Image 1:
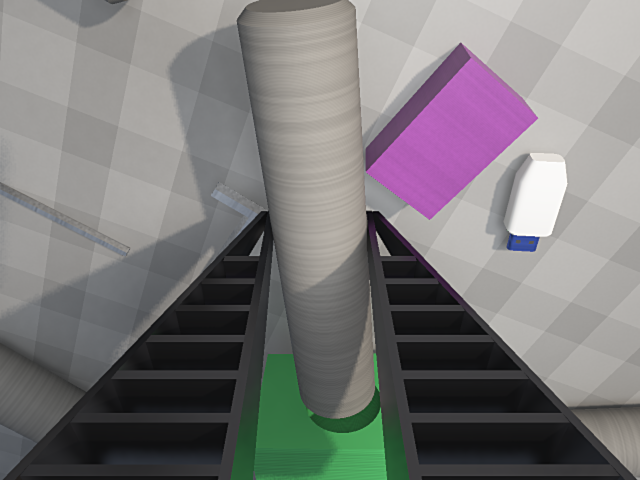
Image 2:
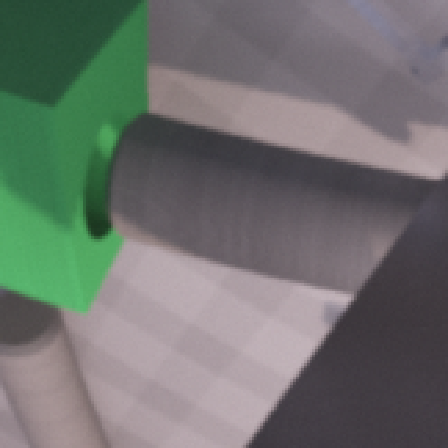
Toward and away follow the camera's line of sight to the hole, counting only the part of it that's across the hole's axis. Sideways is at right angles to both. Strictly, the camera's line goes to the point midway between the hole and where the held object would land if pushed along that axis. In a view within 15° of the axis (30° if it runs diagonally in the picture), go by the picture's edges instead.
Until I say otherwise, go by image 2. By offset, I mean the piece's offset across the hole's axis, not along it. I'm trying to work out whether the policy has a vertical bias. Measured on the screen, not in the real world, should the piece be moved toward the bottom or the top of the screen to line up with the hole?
Bottom
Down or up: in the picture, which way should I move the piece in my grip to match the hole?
down
